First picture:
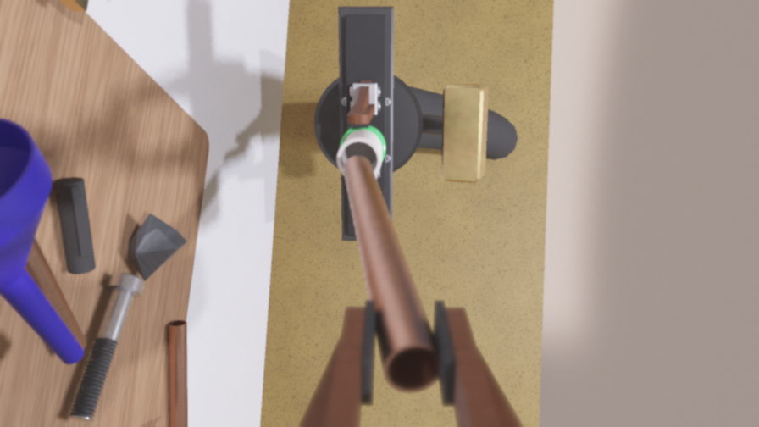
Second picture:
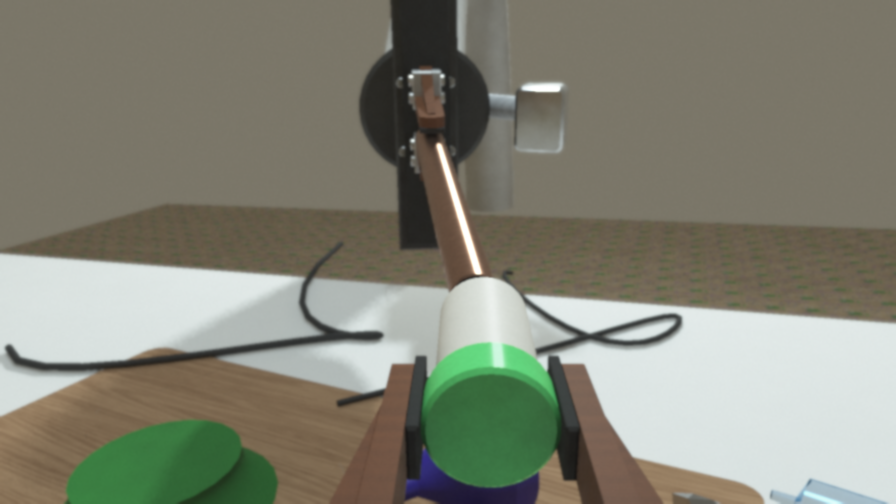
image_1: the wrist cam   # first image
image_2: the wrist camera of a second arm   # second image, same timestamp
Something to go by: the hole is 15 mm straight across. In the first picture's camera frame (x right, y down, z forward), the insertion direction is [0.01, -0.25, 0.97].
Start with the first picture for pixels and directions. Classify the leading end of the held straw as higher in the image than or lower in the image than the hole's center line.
Lower
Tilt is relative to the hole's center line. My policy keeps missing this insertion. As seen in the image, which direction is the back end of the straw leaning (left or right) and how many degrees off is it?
Right, 8 degrees
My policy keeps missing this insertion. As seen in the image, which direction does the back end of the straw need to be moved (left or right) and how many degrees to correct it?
Left, 8 degrees
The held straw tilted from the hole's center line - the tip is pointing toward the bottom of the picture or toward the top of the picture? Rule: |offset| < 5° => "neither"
Up
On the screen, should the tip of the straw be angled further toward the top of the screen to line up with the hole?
No
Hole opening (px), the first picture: [358, 160]
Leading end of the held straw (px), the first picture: [357, 169]
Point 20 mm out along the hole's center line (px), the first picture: [356, 168]
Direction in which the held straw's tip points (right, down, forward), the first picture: [-0.12, -0.38, 0.92]
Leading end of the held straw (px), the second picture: [474, 294]
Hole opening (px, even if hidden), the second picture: [483, 317]
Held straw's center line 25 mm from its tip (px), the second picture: [460, 245]
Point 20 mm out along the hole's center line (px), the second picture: [481, 281]
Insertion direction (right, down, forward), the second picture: [-0.02, 0.33, -0.94]
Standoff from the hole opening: 11.5 mm
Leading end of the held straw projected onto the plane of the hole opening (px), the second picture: [475, 316]
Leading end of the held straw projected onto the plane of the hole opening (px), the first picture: [359, 164]
